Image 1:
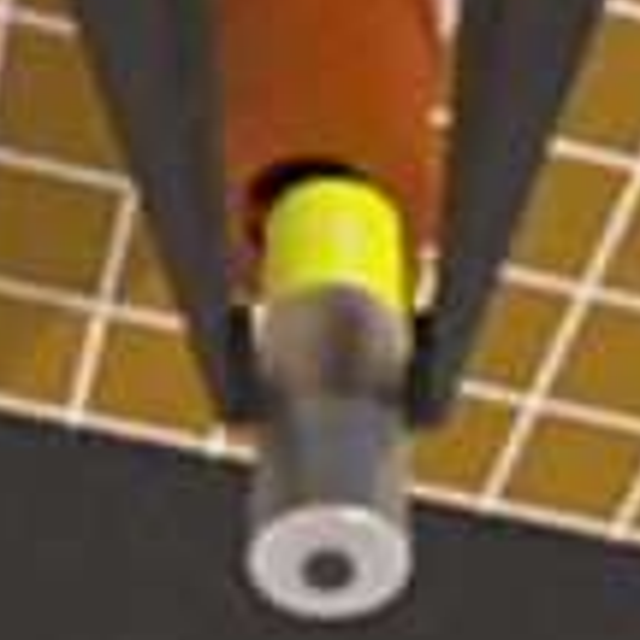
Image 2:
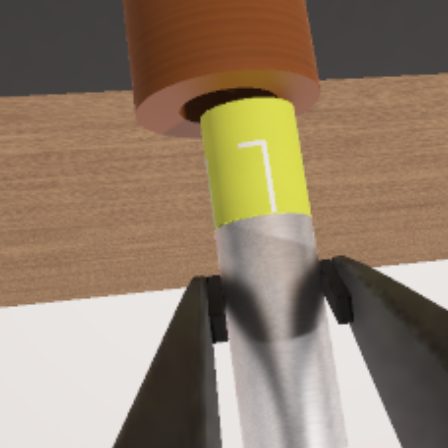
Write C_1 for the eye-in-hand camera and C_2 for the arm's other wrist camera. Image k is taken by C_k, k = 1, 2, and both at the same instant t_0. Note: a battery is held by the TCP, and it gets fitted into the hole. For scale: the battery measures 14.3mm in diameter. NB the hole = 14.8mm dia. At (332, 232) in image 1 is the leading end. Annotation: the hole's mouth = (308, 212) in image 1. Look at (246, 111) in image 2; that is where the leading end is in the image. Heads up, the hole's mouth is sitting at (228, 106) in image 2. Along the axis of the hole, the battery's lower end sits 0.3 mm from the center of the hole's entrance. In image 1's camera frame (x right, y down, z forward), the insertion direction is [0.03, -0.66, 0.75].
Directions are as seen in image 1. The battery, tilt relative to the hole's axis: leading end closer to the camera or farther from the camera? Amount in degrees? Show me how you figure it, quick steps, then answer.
If it were straight, the battery would be seen about 35° from end-on
It's seen about 37° from end-on
Its rear end leans 37 - 35 = 2° farther from the camera, so its leading end points closer to the camera
Answer: closer, 2 degrees

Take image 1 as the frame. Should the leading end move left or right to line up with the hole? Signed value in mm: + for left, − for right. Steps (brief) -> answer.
Leading end at (332, 232), hole at (308, 212)
Gap along the axis ≈ 0.3 mm
Pushed straight in, it lands at (332, 230)
Its miss has a component of 24.1 px right
Scale that way ≈ 9.19 px/mm
Offset = 24.1 / 9.19 = 2.6 mm
Answer: 2.6

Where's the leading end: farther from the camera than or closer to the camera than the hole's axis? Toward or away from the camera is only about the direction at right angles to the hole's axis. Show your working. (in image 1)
Image 1: leading end at (332, 232), hole at (308, 212)
Image 2: leading end at (246, 111), hole at (228, 106)
Let g be the gap along the axis, d the offset away from image 1's camera, and s the offset to the right in image 1
s ≈ 2.6 mm
In image 1 it looks 2.1 mm out along the axis: 0.57 g + 0.82 d - 0.01 s = 2.1
In image 2 it looks 1.2 mm out along the axis: 0.94 g + 0.34 d + 0.01 s = 1.2
Solving: g = 0.4 mm, d = 2.3 mm
Answer: farther
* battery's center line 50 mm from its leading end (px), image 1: (329, 565)
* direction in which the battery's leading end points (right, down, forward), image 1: [0.03, -0.68, 0.73]
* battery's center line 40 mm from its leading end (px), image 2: (286, 382)
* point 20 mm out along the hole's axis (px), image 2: (247, 237)
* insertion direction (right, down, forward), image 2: [-0.15, -0.94, 0.32]
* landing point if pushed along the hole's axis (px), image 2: (246, 109)

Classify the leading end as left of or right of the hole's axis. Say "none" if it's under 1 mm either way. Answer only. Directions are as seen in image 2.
right
